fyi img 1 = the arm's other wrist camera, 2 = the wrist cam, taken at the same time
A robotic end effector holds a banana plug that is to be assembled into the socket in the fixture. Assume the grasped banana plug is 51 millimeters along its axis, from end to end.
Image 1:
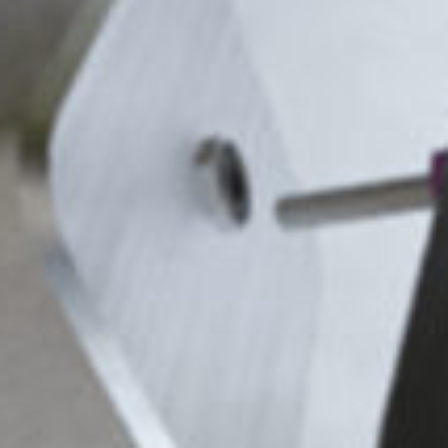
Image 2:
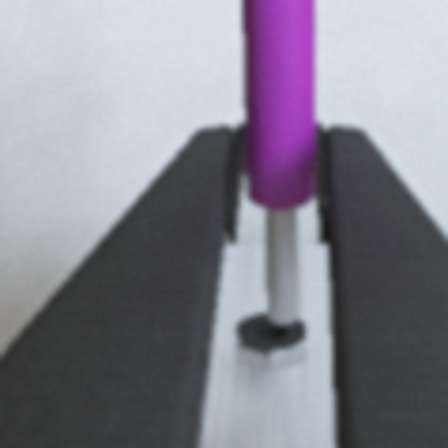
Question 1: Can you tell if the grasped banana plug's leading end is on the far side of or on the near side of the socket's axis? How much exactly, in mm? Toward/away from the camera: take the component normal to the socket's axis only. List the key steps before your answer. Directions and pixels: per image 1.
Image 1: tip at (279, 214), socket at (235, 182)
Image 2: tip at (282, 318), socket at (271, 331)
Let g be the gap along the axis, d the offset away from image 1's camera, and s the offset downward in image 1
s ≈ 4.3 mm
In image 1 it looks 3.9 mm out along the axis: 0.95 g + 0.32 d = 3.9
In image 2 it looks 1.5 mm across the axis (right is positive): 0.59 d + 0.8 s = 1.5
Solving: g = 5.2 mm, d = -3.3 mm
Answer: near side, 3.3 mm
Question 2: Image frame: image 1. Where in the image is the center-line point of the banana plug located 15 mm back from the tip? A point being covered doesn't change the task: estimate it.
(412, 193)
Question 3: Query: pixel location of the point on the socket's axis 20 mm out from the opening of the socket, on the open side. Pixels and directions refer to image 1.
(408, 149)
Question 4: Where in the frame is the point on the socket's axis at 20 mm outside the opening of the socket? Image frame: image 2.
(269, 195)
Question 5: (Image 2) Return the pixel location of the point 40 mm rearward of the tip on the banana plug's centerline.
(279, 17)
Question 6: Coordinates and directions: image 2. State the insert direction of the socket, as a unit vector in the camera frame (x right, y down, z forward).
[0.00, 0.94, 0.33]
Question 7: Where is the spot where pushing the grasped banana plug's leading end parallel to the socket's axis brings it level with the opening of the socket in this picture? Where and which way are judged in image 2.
(283, 353)
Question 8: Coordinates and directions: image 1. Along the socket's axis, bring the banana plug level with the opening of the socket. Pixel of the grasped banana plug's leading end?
(233, 222)
